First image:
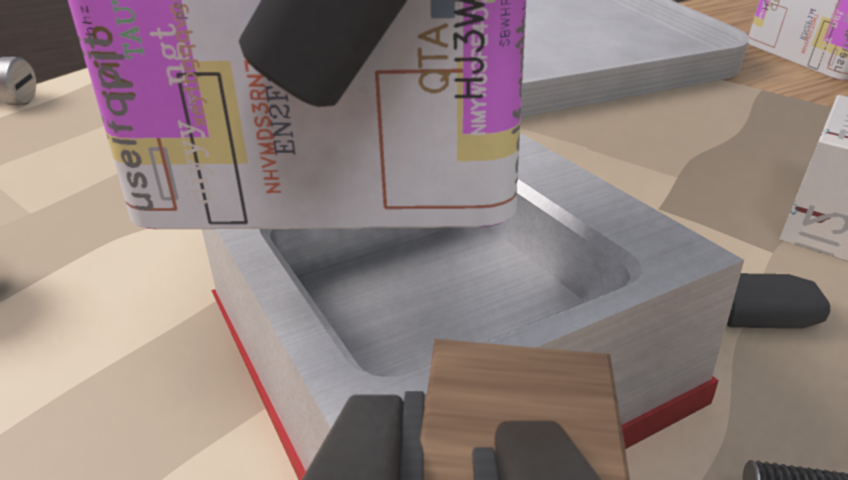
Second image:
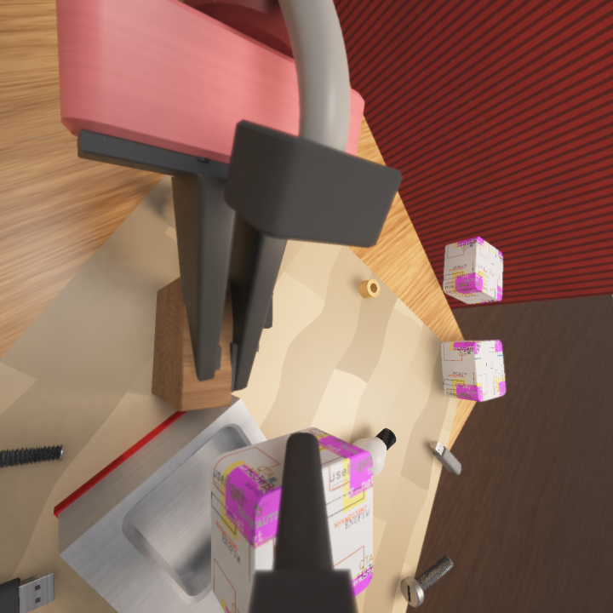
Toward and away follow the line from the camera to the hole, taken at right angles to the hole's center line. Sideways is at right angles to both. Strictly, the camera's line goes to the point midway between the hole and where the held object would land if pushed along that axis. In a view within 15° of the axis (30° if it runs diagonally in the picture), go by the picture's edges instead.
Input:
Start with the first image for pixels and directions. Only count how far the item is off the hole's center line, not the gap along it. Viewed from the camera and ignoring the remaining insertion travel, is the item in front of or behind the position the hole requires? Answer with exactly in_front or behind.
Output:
in_front
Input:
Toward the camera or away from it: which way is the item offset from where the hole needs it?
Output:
Toward
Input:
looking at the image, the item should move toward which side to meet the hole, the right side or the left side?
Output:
the right side
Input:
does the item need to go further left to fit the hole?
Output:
no
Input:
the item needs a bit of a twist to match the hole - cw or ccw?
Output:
ccw
